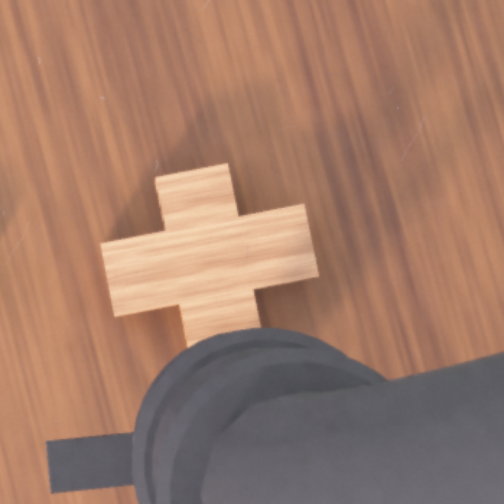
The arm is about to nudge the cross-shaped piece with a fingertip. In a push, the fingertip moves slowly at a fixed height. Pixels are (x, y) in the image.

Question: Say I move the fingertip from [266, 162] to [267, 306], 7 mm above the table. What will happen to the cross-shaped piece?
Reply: It slides, and turns clockwise by about 45° (seen from above).
